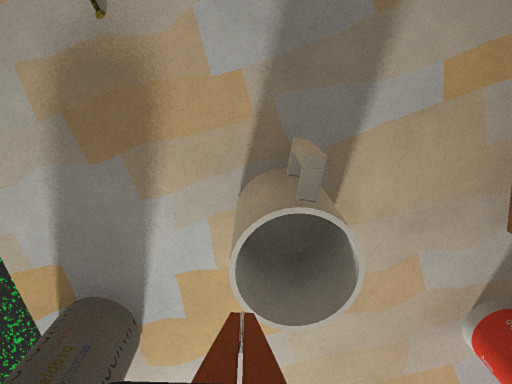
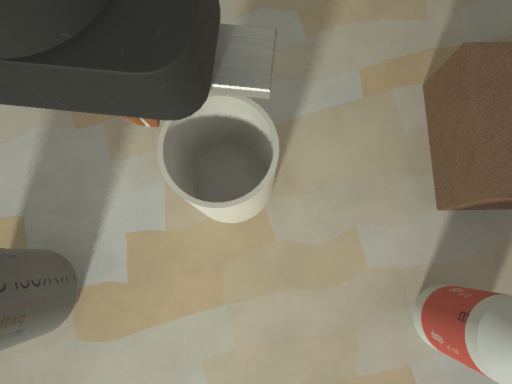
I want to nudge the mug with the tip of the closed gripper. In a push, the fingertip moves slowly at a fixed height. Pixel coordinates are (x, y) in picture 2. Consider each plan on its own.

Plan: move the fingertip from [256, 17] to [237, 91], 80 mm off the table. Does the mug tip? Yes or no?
No

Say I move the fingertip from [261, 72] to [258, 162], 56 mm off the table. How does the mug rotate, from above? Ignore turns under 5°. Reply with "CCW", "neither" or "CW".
CW
